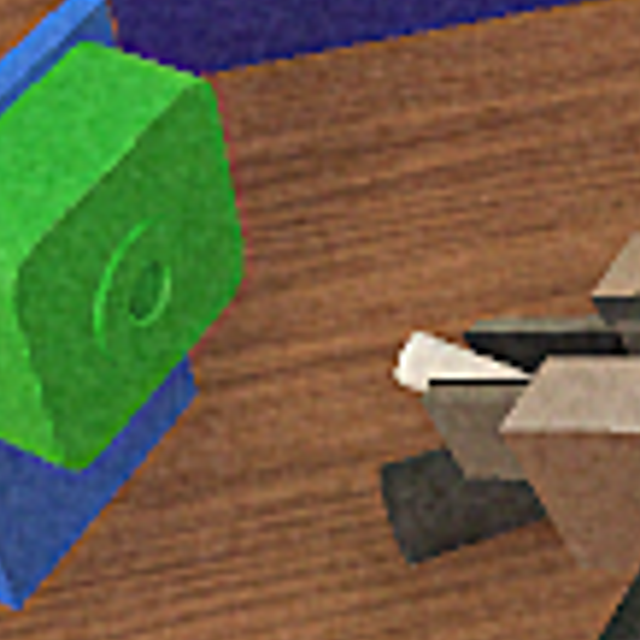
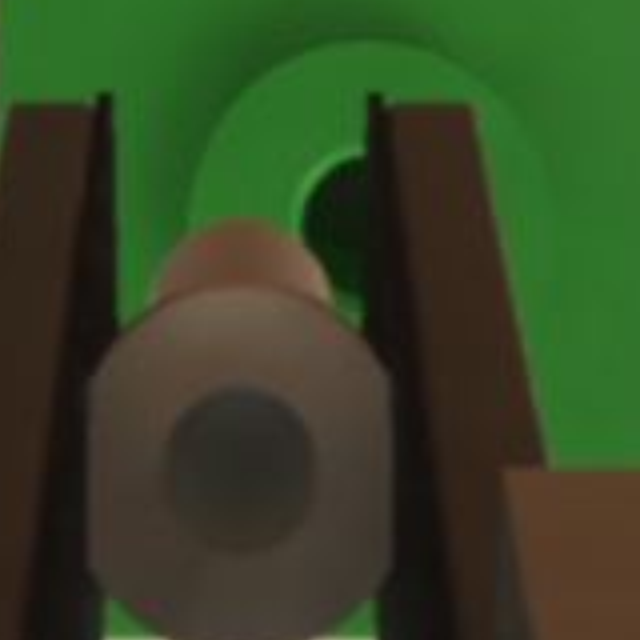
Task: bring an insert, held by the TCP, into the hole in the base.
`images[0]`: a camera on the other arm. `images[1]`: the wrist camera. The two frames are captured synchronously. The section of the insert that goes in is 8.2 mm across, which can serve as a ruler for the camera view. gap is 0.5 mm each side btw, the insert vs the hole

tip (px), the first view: (411, 358)
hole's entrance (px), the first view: (150, 293)
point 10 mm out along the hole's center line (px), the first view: (203, 314)
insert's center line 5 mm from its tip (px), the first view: (440, 369)
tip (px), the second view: (240, 315)
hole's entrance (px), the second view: (370, 228)
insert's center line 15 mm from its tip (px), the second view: (240, 401)
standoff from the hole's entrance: 41.6 mm
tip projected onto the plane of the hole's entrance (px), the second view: (240, 183)
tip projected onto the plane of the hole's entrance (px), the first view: (185, 270)
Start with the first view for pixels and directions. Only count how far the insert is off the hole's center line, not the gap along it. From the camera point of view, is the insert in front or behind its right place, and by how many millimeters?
Behind, 7.4 mm
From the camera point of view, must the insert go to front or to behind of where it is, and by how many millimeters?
To front, 7.4 mm
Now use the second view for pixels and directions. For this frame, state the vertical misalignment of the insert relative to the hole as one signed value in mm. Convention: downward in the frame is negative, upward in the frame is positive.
+2.8 mm
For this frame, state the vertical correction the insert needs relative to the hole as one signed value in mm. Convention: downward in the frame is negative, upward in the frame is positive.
-2.8 mm
